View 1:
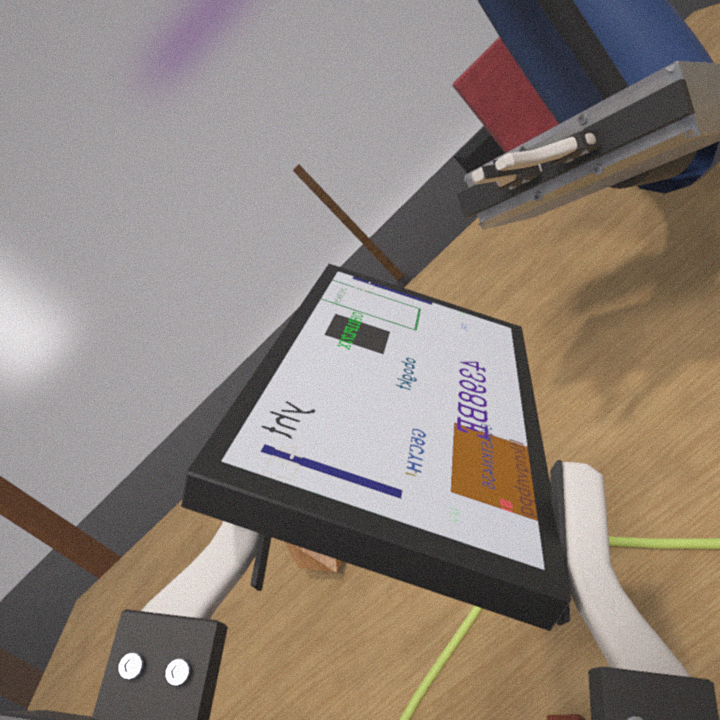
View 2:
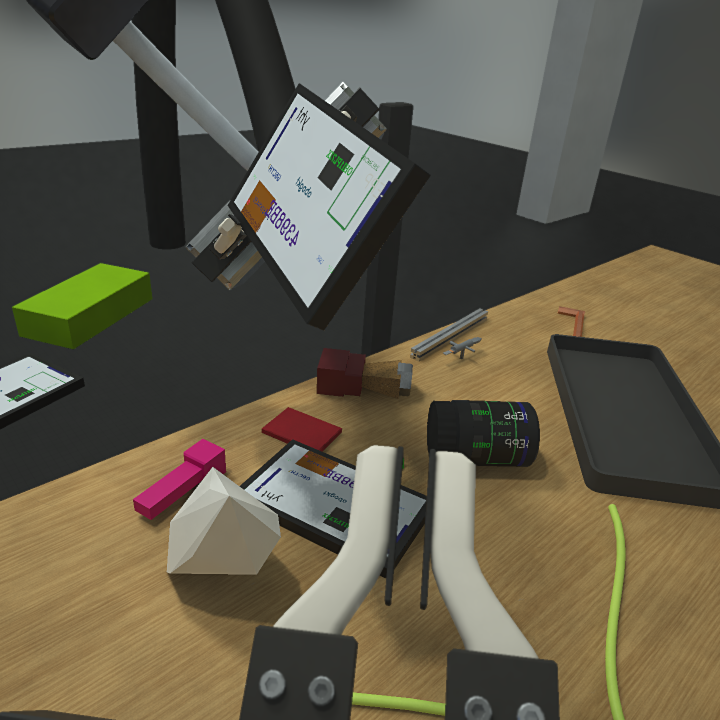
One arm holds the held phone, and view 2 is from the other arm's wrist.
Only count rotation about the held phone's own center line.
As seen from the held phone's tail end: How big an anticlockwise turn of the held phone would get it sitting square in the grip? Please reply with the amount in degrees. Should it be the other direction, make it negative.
15
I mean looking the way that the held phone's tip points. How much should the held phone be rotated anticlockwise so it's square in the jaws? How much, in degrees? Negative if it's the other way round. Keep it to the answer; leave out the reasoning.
15
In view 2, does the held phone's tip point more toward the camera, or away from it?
Toward
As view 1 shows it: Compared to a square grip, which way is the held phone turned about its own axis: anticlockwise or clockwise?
Clockwise
